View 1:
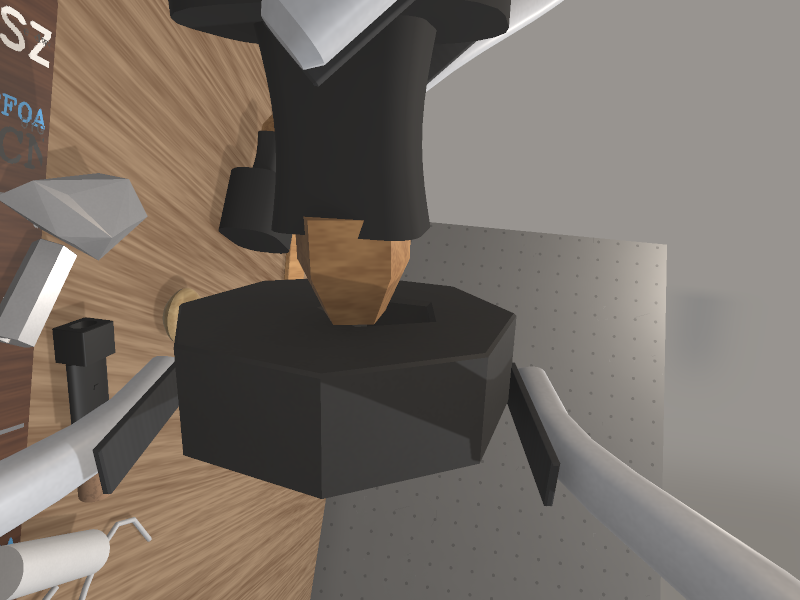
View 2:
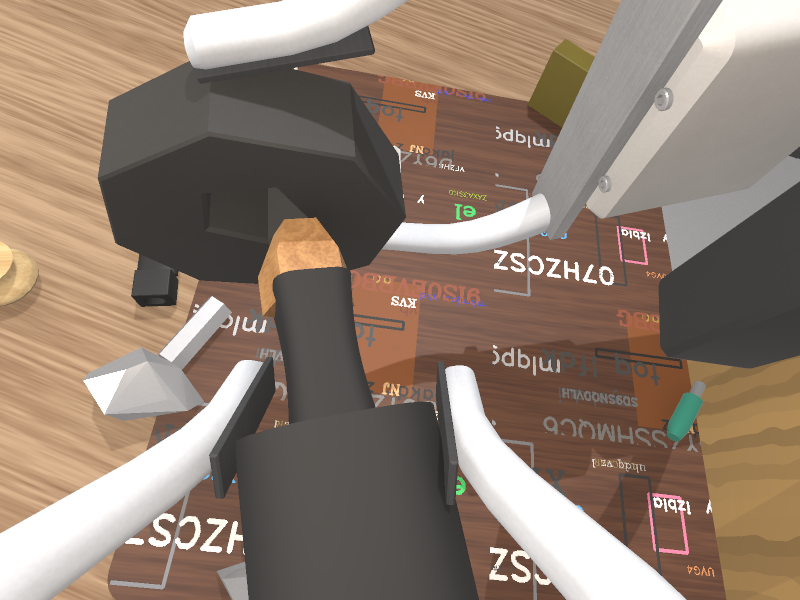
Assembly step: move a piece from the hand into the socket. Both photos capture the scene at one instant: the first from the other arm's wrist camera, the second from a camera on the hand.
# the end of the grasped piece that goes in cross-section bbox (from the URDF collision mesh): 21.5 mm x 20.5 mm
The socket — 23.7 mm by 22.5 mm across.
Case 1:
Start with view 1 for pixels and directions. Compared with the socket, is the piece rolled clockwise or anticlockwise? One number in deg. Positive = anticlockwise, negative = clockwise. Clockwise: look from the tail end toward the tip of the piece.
-15
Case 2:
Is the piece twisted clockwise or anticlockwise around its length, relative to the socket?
Clockwise
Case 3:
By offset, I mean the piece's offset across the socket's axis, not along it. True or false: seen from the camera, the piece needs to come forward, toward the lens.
False
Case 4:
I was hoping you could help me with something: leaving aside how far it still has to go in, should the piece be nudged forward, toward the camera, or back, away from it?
back
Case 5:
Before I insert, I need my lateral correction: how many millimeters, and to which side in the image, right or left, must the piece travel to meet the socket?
5.4 mm, right
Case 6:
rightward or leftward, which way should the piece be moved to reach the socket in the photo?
rightward
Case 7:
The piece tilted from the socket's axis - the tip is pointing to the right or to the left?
Right
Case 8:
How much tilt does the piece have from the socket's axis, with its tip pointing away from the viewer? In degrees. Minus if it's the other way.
6
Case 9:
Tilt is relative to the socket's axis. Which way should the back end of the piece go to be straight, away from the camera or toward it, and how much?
Away from the camera, 6 degrees.
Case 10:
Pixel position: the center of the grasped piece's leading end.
(354, 314)
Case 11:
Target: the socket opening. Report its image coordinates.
(381, 309)
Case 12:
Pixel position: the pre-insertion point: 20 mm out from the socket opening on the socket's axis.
(383, 213)
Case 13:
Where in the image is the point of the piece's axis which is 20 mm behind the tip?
(351, 209)
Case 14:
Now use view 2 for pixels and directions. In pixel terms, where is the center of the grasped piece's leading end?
(299, 229)
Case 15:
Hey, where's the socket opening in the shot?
(254, 217)
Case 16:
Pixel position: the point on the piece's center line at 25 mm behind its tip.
(314, 326)
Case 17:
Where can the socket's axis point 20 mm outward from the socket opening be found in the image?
(253, 297)
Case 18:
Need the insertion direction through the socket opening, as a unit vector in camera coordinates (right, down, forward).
[-0.10, -0.93, 0.35]
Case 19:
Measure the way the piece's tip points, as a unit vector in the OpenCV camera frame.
[-0.21, -0.92, 0.32]
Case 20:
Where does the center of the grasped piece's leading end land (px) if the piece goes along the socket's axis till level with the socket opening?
(298, 224)
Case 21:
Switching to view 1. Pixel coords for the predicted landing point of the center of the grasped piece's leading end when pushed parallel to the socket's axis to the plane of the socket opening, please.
(354, 321)
